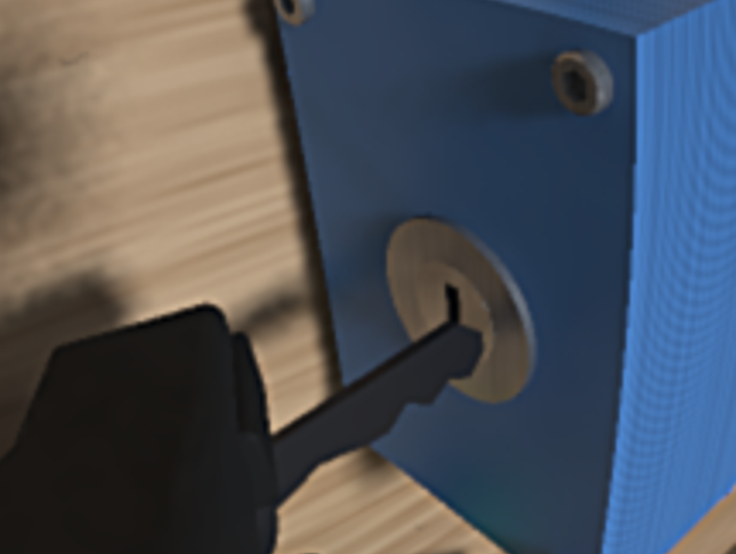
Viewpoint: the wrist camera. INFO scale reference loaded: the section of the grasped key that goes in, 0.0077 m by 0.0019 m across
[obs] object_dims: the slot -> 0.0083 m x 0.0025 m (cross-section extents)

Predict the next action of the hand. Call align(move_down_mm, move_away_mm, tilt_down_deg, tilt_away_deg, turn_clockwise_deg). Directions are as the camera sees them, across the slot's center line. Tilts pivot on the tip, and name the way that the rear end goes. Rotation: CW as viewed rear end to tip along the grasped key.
align(-4.0, 4.1, -1, 2, 10)
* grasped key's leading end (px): (477, 338)
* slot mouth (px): (453, 313)
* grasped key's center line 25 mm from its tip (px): (313, 449)
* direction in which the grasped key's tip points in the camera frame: [0.82, -0.48, 0.32]
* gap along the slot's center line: 1.7 mm
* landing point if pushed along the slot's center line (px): (487, 331)
